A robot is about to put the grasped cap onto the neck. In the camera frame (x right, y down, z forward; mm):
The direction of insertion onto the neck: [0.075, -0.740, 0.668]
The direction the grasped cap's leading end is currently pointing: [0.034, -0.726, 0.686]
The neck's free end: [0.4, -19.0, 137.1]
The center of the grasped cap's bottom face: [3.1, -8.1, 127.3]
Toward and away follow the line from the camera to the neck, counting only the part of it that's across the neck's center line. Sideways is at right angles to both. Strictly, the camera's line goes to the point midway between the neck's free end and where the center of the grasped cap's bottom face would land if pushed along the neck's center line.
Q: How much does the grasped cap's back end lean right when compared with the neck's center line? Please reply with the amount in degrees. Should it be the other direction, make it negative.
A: 2
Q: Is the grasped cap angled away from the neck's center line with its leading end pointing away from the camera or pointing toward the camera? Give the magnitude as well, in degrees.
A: Away, 1 degree
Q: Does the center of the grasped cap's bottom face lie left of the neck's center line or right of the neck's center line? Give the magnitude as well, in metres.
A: Right, 0.0038 m
